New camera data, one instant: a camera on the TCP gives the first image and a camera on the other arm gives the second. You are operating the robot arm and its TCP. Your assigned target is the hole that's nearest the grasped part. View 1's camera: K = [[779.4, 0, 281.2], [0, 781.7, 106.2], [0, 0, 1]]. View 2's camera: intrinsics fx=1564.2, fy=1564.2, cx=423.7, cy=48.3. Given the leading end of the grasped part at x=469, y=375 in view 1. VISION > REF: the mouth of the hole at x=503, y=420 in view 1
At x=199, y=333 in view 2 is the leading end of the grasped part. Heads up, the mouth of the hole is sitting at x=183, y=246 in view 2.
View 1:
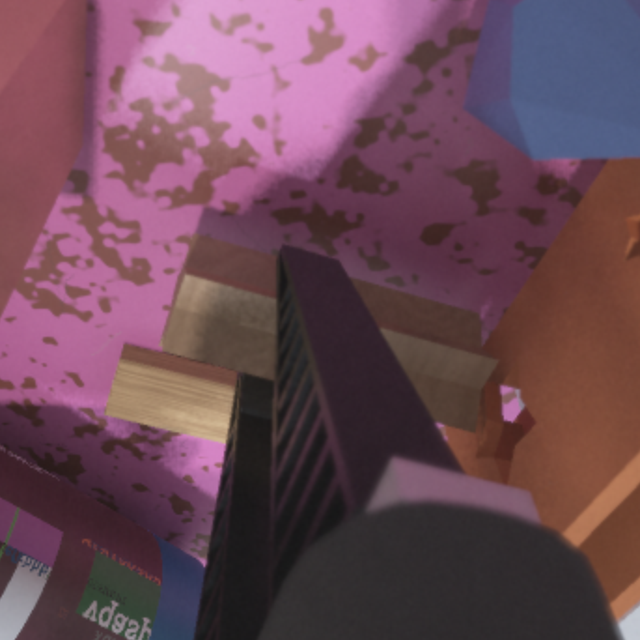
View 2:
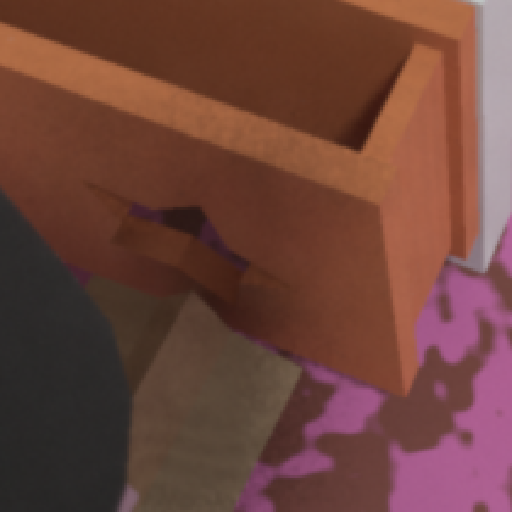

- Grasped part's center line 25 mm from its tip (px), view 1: x=372, y=349
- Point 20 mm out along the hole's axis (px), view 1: x=421, y=399
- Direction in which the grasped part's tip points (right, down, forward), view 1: [0.95, 0.29, 0.12]
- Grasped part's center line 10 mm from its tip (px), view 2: x=160, y=405
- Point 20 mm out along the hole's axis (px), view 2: x=101, y=397
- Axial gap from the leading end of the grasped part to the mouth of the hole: 5.2 mm
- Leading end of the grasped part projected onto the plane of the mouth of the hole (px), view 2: x=218, y=296
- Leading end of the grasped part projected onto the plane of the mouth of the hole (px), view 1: x=488, y=380

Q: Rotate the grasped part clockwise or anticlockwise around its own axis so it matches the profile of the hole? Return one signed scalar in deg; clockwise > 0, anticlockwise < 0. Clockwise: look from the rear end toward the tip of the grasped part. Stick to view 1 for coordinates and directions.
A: +11

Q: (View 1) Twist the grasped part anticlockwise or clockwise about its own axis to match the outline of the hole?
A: Clockwise

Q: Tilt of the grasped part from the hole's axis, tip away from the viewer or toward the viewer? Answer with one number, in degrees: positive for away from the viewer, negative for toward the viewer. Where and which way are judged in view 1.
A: 0

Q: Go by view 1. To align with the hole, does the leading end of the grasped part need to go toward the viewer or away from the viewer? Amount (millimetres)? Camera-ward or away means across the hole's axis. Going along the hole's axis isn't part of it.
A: 10.5 mm toward

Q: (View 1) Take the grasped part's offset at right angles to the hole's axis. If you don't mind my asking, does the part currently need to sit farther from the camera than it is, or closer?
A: closer
